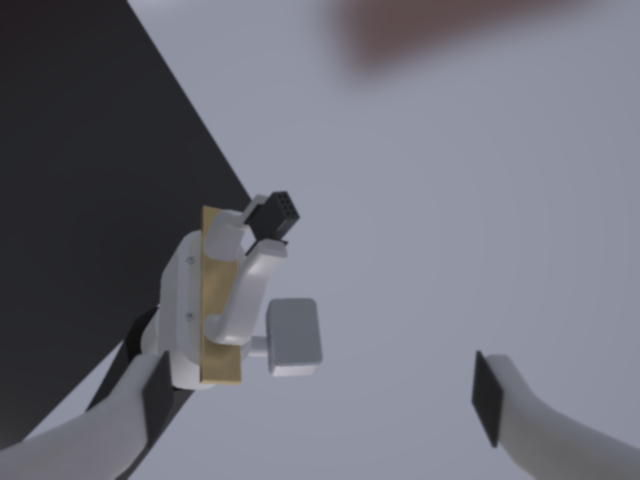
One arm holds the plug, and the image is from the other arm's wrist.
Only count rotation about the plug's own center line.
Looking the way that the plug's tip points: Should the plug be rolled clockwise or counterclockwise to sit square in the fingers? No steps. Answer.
Counterclockwise
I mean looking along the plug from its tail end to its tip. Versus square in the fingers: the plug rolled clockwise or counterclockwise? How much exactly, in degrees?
Clockwise, 21°
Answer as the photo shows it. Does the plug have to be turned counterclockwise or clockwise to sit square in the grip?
Clockwise
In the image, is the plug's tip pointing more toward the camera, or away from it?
Toward
